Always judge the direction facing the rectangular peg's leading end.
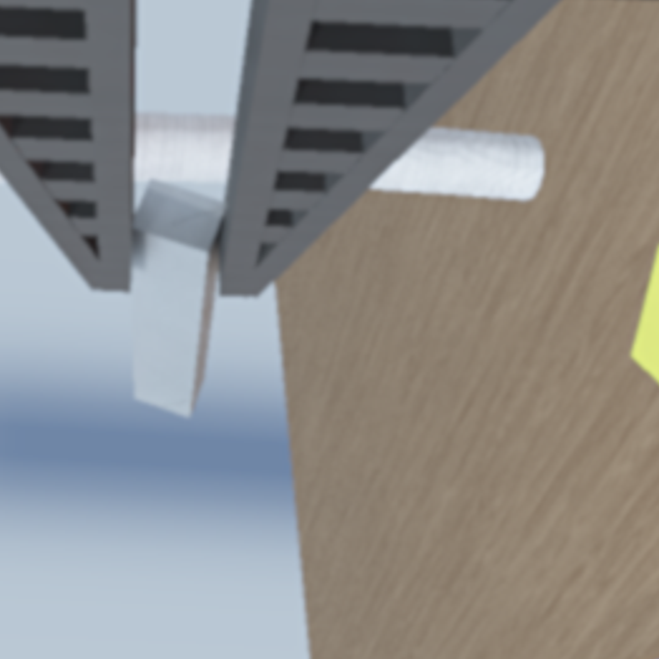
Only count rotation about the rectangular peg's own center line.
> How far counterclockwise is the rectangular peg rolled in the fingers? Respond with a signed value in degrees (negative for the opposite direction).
18

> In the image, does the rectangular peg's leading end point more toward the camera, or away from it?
away
